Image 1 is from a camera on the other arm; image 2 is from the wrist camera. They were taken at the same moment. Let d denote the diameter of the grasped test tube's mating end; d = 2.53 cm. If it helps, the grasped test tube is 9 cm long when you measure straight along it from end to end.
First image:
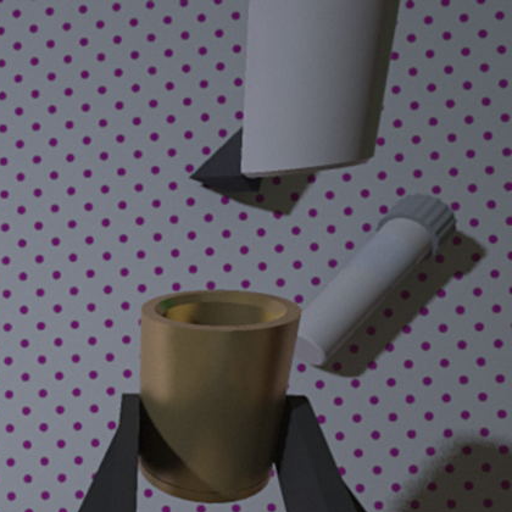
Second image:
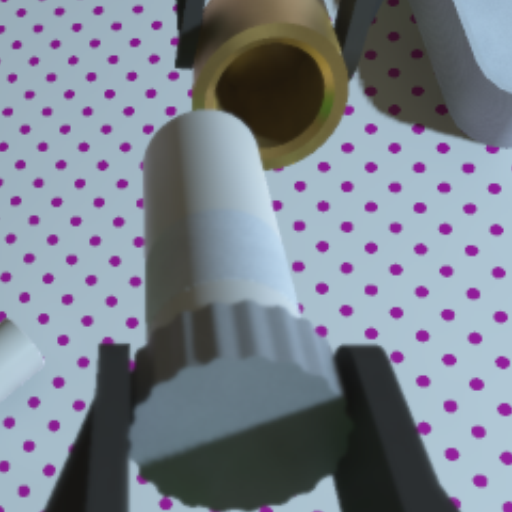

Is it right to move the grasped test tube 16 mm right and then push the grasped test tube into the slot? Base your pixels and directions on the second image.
Not yet. Tilt the grasped test tube's back end 4° left, pivoting on its tip. Then make that move, and guide it straight in.
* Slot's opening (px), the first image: (218, 307)
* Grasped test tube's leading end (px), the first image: (303, 169)
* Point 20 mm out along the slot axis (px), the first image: (227, 215)
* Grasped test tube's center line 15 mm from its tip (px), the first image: (313, 82)
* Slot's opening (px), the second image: (268, 101)
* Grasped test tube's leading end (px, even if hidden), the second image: (199, 162)
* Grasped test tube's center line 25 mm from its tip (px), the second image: (206, 217)
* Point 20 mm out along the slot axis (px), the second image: (273, 136)
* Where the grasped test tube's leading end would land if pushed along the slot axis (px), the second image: (200, 112)
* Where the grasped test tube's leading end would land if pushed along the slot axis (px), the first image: (282, 301)
